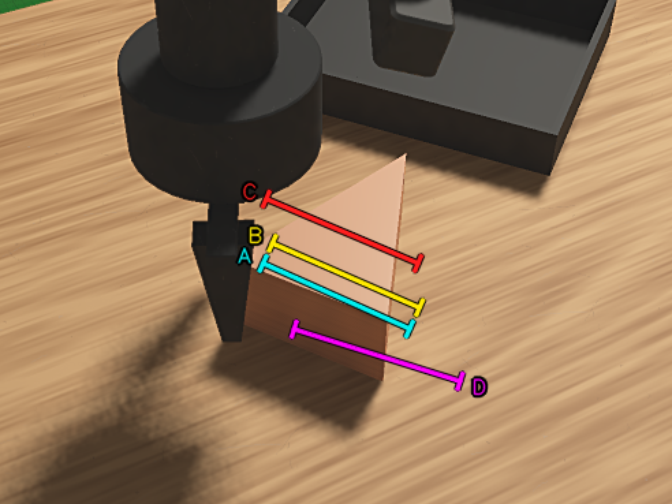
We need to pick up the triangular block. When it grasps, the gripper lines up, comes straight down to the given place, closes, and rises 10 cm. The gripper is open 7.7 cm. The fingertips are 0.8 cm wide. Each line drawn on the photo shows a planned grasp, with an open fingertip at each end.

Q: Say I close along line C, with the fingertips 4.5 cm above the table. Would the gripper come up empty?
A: Yes.
